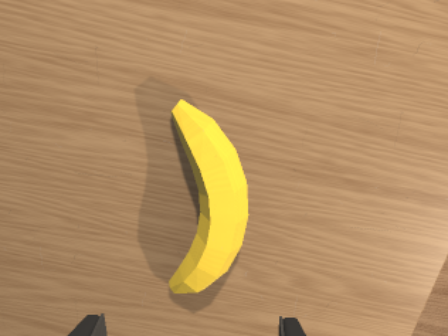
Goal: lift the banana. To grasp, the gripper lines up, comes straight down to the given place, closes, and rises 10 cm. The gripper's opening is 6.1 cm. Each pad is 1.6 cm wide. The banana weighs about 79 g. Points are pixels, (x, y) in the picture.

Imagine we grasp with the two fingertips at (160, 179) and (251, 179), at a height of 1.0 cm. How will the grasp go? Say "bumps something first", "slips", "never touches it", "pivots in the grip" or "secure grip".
secure grip
